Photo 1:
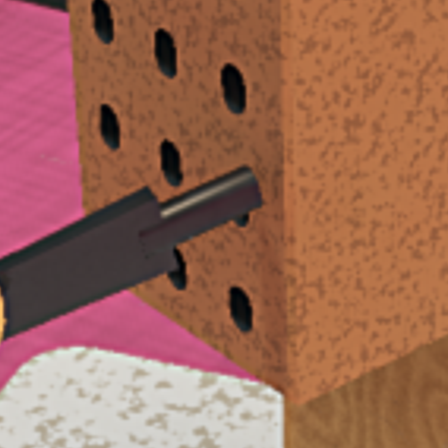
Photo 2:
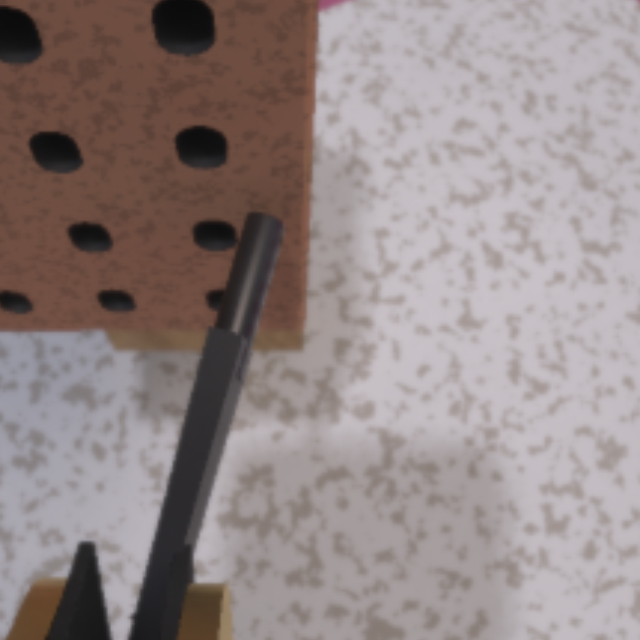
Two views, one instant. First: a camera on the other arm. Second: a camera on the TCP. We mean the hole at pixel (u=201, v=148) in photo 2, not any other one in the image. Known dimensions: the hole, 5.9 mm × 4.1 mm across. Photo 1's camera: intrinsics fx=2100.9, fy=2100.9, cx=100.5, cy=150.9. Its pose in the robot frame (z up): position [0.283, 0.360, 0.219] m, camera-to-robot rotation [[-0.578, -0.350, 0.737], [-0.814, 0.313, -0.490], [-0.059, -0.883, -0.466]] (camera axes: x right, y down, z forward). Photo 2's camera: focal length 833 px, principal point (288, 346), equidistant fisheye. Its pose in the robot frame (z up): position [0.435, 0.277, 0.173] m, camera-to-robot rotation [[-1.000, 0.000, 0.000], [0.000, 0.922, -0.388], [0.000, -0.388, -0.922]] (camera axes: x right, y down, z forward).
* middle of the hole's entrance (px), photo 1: (233, 89)
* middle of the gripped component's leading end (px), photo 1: (254, 185)
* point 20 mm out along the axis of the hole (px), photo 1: (79, 148)
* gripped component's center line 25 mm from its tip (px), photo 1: (41, 282)
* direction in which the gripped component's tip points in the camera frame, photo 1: [0.90, -0.40, 0.16]
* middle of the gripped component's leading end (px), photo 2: (266, 222)
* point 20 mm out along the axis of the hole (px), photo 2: (188, 387)
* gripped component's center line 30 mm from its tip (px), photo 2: (171, 559)
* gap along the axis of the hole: 1.4 mm
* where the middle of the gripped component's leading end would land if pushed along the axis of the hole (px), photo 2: (266, 208)
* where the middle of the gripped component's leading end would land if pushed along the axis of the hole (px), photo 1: (264, 180)

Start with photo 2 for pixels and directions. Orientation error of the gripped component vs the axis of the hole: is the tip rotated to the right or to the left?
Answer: right

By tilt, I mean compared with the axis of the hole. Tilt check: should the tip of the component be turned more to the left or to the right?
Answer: left

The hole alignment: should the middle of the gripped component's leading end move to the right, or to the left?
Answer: left

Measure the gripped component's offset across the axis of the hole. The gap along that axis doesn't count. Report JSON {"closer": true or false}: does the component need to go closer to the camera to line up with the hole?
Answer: {"closer": true}

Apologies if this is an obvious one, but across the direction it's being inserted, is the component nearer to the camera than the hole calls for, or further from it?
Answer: further

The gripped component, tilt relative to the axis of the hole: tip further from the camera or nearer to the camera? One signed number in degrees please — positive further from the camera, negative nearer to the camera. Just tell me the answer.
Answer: -14.7

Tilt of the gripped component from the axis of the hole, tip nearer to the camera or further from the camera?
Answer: nearer
